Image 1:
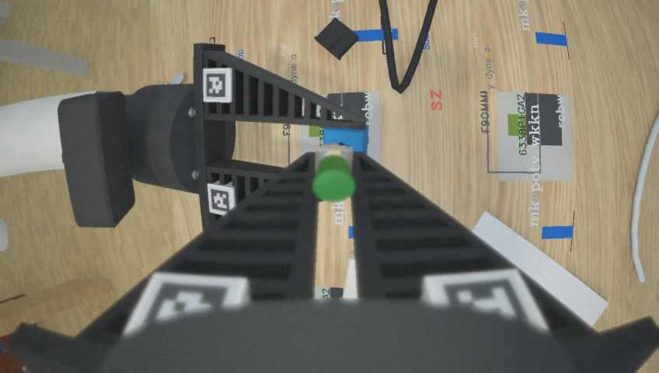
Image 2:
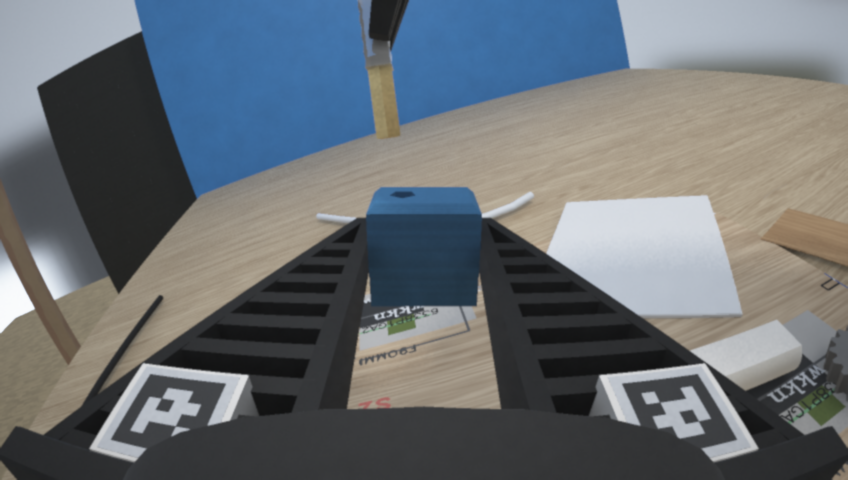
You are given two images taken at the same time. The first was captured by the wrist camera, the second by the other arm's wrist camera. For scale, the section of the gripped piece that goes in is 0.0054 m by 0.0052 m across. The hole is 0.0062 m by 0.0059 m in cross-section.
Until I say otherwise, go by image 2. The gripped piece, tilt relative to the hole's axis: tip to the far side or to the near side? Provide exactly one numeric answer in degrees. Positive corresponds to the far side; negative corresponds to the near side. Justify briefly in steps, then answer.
If it were straight, the gripped piece would be seen about 81° from end-on
It's seen about 93° from end-on
Its rear end leans 93 - 81 = 12° to the far side, so its tip points to the near side
=> -12
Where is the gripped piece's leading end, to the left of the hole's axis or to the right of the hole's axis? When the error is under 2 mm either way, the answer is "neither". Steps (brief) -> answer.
Tip at (389, 137), hole at (402, 194)
Gap along the axis ≈ 13.8 mm
Pushed straight in, it lands at (390, 195)
Its miss has a component of 12.7 px left
Scale that way ≈ 4.25 px/mm
Offset = 12.7 / 4.25 = 3.0 mm
=> left
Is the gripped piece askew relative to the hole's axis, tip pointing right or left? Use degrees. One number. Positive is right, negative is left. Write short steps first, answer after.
Tip at (389, 137)
20 mm back along its center line: (377, 52)
If it were straight, that would be at (387, 49)
The difference has a component of 10.5 px left
At about 4.47 px/mm, that's 10.5 / 4.47 = 2.3 mm
Its rear end leans asin(2.3 / 20) = 7° that way, so its tip points right
=> 7
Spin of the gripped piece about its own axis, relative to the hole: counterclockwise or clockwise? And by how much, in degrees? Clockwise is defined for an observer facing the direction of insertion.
counterclockwise, 1°
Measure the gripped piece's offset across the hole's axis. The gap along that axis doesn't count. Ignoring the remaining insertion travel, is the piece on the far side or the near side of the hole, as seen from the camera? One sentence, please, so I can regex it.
It is on the near side.
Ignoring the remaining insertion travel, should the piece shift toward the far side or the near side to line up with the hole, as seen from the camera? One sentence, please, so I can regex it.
It should shift toward the far side.
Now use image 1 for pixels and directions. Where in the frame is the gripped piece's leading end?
(333, 149)
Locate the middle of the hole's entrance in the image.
(342, 149)
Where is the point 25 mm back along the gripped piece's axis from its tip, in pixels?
(333, 156)
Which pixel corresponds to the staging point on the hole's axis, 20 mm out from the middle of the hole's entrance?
(332, 160)
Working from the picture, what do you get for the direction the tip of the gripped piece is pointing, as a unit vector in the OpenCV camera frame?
[0.01, -0.21, 0.98]
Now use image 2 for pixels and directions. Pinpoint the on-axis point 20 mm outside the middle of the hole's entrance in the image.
(401, 109)
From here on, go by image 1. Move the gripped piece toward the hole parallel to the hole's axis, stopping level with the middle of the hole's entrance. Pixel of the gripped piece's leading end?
(340, 142)
